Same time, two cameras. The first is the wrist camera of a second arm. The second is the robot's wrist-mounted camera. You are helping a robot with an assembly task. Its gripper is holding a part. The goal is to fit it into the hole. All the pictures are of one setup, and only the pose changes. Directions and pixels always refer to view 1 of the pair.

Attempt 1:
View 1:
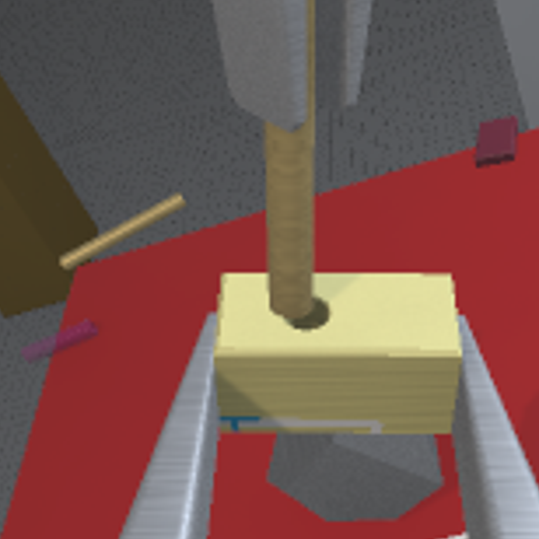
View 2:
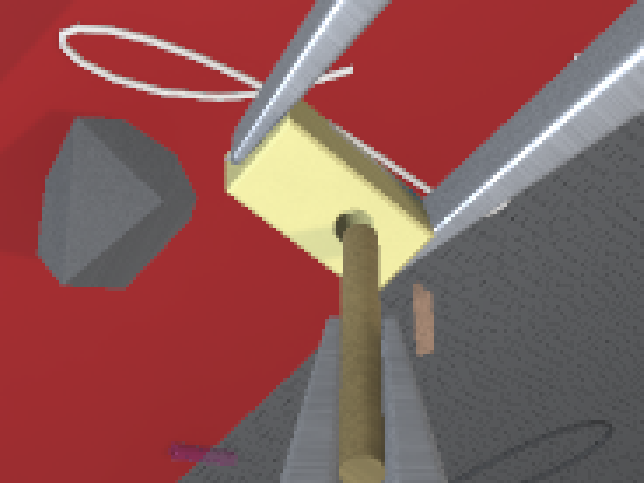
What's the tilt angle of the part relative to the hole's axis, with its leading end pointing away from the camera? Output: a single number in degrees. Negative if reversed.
-9

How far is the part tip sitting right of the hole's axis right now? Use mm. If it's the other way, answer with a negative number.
-2.3

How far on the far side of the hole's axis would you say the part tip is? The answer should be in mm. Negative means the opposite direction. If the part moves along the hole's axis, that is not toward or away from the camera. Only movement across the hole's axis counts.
0.8

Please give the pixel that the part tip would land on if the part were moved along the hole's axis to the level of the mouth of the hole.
x=291, y=308

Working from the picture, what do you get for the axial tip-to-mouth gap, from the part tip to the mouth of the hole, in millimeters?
0.7

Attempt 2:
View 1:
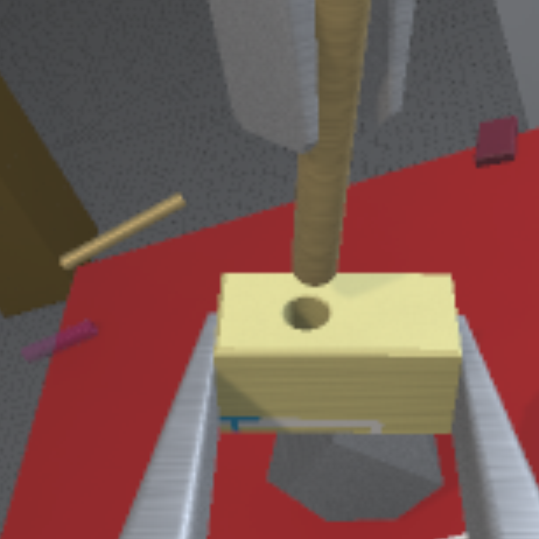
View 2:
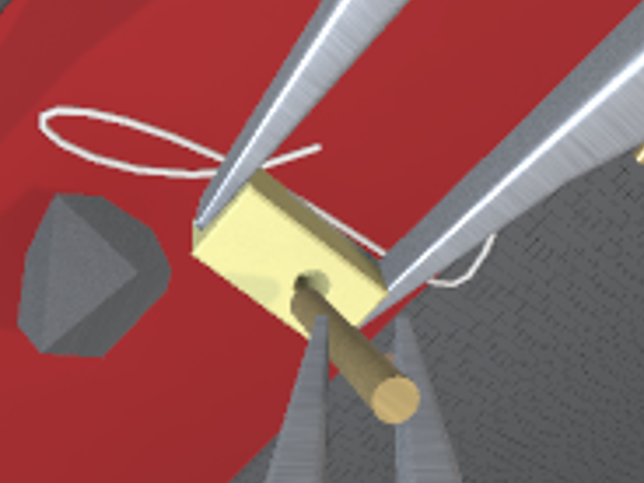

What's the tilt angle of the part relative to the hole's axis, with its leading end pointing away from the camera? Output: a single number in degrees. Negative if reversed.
14

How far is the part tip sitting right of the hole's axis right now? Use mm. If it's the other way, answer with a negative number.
1.3

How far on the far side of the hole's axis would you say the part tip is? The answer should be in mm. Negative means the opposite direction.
1.2

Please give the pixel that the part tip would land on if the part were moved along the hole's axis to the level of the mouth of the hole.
x=314, y=306

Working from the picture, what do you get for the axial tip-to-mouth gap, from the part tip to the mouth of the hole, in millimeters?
8.1

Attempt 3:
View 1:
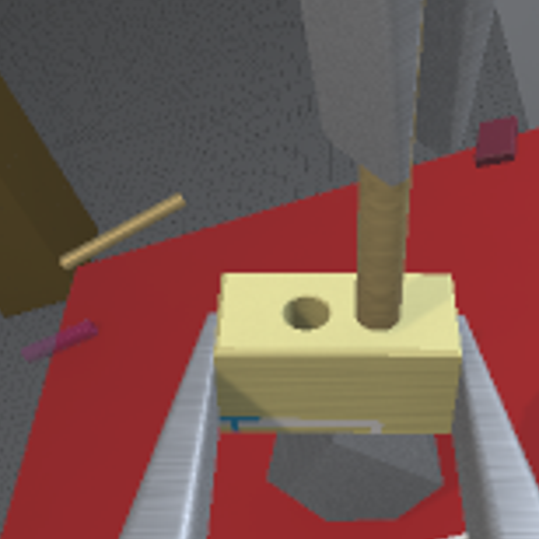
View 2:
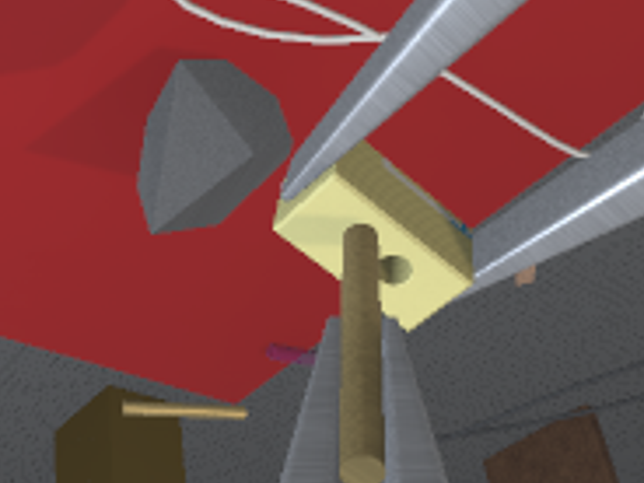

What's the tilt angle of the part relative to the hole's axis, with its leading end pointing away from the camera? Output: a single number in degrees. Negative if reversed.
5

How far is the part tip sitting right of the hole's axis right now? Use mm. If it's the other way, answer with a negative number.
11.0

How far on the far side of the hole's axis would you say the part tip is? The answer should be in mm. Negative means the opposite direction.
-2.0

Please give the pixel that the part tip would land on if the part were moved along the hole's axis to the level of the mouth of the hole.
x=377, y=323

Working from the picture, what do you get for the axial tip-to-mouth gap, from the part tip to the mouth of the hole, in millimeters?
2.1

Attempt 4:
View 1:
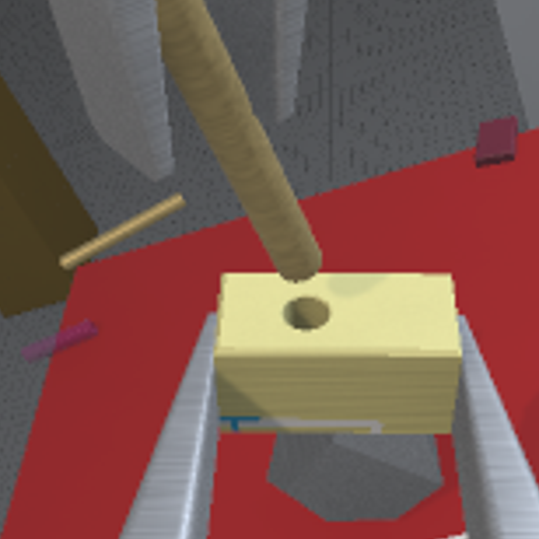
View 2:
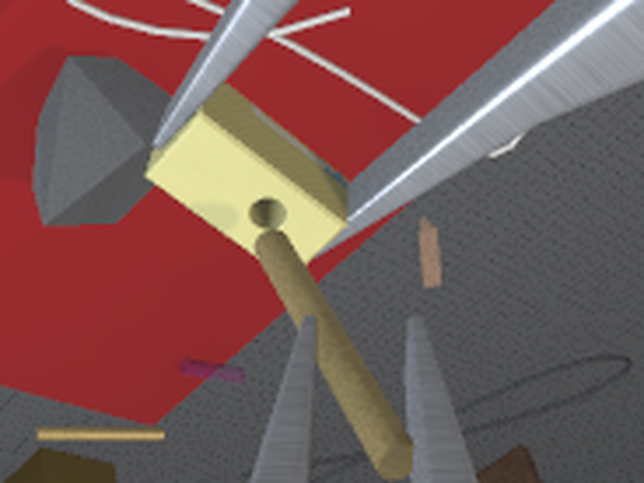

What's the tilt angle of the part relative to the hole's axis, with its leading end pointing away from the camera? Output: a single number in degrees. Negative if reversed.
14

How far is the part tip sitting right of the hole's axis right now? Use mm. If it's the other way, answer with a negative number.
-0.9

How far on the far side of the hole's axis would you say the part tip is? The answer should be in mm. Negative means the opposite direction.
-0.9

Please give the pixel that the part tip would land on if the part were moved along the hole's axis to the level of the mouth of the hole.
x=300, y=316

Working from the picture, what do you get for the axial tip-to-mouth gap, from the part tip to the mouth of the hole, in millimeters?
10.9

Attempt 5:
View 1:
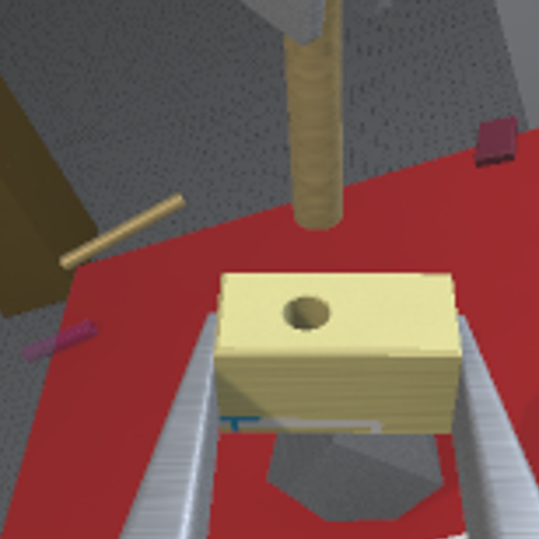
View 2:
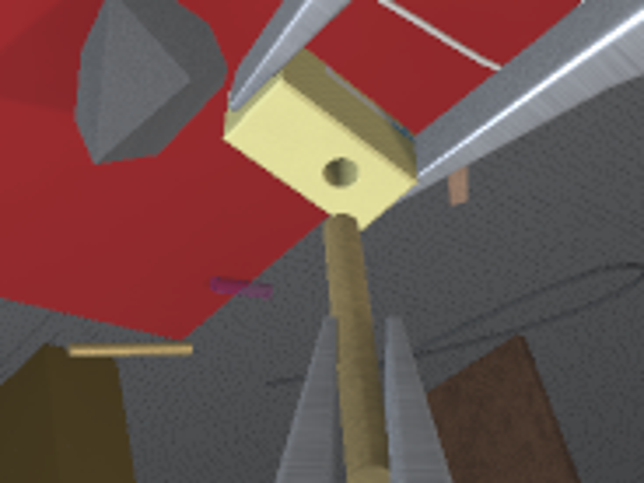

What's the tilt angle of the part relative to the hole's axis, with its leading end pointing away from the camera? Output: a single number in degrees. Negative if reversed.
4

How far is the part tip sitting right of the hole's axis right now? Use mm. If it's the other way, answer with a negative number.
1.7

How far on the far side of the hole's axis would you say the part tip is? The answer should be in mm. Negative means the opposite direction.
-1.7

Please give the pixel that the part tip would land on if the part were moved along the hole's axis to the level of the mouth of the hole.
x=316, y=320

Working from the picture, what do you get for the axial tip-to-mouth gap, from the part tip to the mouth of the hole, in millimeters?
20.7
